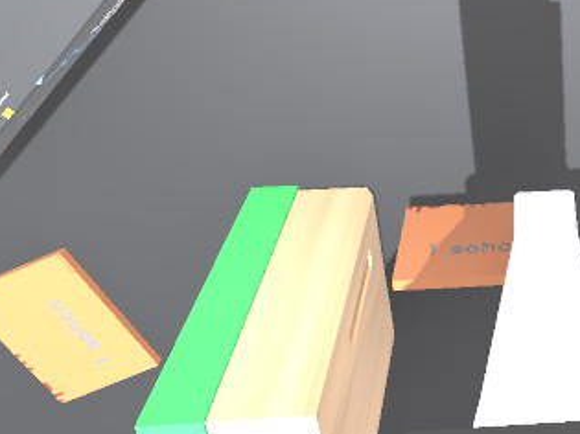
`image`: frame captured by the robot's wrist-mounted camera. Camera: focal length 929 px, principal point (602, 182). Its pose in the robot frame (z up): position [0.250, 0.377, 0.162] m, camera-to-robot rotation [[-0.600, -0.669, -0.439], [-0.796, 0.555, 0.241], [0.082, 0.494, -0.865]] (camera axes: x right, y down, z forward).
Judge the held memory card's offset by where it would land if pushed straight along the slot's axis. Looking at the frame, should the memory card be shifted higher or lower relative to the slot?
Lower
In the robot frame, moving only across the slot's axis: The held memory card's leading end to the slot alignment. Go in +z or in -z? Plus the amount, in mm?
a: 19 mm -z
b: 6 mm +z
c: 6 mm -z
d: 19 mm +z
b
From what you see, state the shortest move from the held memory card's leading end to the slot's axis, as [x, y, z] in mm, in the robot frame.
[-5.2, 3.8, 6.3]
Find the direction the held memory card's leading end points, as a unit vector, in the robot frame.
[0.59, 0.80, 0.00]
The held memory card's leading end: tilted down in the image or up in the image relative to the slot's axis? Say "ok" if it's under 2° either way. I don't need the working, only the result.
ok
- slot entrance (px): (361, 298)
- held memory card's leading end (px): (400, 246)
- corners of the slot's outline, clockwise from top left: (369, 252), (371, 265), (351, 350), (349, 336)
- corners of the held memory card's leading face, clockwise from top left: (406, 207), (407, 216), (392, 290), (391, 280)
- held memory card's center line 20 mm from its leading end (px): (510, 241)
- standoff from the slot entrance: 7 mm
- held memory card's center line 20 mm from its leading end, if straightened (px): (510, 240)
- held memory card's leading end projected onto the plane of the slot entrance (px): (361, 248)
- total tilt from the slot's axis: 0.3°
